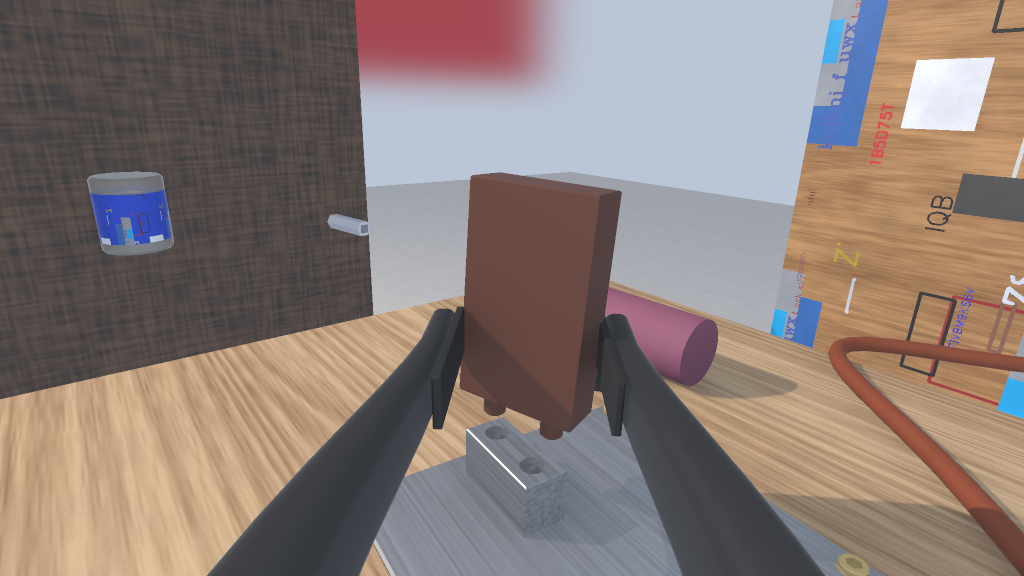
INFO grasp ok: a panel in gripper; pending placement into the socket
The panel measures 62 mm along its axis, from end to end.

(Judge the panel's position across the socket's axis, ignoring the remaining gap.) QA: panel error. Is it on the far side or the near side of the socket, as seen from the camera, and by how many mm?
Near side, 1.4 mm

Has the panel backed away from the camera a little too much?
No

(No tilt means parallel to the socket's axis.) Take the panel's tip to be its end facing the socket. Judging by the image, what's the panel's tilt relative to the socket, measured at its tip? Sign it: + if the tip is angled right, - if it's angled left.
-3°

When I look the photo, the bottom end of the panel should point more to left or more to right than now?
right

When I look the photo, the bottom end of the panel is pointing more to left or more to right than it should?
left

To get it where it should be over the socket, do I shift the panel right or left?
left

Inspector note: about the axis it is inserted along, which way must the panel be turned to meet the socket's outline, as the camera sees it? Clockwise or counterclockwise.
clockwise

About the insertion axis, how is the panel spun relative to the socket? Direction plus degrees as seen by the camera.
CCW 25°

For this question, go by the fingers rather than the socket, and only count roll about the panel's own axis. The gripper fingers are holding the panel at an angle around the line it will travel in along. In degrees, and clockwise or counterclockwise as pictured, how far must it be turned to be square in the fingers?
30 degrees, counterclockwise
